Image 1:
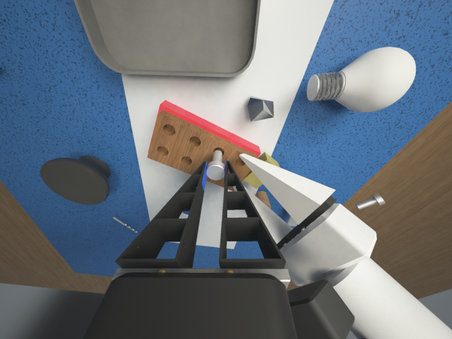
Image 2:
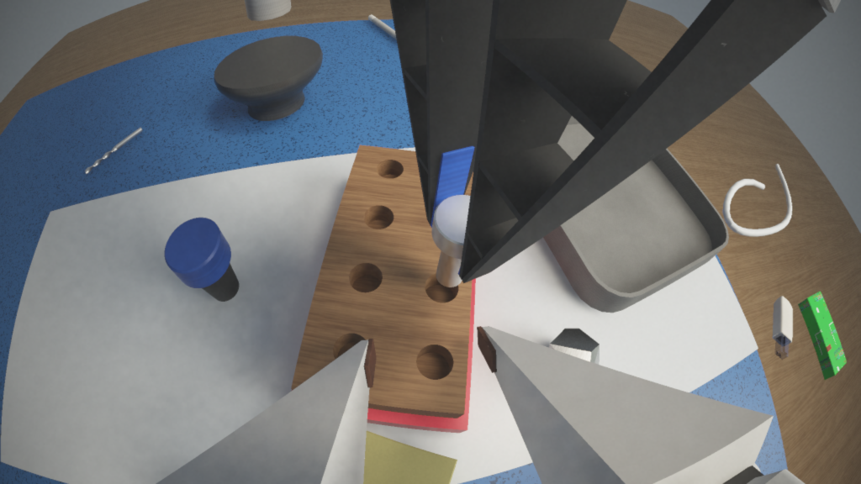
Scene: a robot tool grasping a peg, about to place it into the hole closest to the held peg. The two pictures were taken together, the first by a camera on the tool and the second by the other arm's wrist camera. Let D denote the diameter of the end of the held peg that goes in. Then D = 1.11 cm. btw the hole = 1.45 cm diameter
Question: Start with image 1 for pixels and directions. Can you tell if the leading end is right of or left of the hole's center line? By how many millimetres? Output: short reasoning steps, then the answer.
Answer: Leading end at [217, 153], hole at [218, 152]
Gap along the axis ≈ 7.9 mm
Pushed straight in, it lands at [218, 150]
Its miss has a component of 0.7 px left
Scale that way ≈ 0.77 px/mm
Offset = 0.7 / 0.77 = 0.9 mm
So: Left, 0.9 mm
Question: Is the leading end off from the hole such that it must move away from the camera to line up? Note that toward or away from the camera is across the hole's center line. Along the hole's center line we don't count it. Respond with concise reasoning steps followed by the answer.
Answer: Image 1: leading end at [217, 153], hole at [218, 152]
Image 2: leading end at [449, 275], hole at [441, 287]
Let g be the gap along the axis, d the offset away from image 1's camera, and s the offset to the right in image 1
s ≈ -0.9 mm
In image 1 it looks 2.0 mm out along the axis: 0.52 g + 0.86 d = 2.0
In image 2 it looks 5.4 mm out along the axis: 0.46 g - 0.42 d - 0.78 s = 5.4
Solving: g = 7.9 mm, d = -2.5 mm
So: Yes
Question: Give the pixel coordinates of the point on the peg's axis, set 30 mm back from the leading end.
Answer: [216, 168]
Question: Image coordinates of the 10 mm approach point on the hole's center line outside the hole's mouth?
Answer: [218, 156]
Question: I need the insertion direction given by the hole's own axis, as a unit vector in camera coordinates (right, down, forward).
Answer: [0.02, -0.60, 0.80]
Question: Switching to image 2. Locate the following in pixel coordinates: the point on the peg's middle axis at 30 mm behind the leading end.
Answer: [461, 234]
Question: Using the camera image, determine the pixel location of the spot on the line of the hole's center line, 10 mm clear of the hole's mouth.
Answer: [444, 276]
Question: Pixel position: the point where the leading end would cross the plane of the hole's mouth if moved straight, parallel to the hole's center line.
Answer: [446, 284]
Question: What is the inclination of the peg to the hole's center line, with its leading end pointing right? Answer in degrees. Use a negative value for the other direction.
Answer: 0
